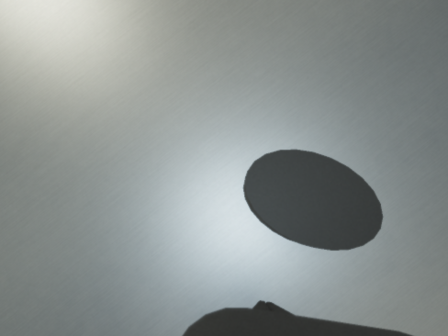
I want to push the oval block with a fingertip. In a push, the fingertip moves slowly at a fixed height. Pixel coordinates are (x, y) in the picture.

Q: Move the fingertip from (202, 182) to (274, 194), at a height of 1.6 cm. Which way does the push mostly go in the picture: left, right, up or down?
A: right

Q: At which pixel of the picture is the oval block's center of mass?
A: (308, 201)

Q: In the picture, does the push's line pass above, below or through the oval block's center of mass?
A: Through it

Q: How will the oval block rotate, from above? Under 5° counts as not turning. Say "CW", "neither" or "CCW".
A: neither
